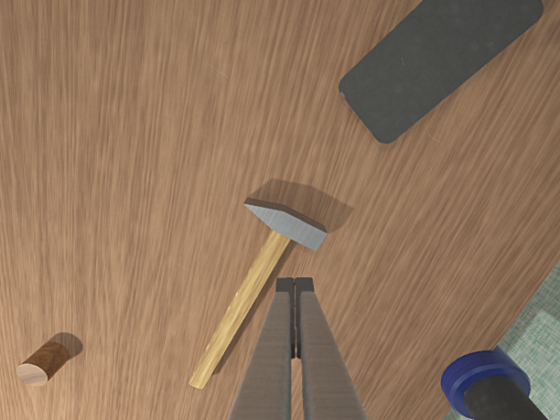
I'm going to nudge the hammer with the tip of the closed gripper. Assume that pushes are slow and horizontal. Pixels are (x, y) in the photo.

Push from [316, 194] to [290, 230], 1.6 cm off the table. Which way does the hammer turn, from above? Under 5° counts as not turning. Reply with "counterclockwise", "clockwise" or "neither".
neither
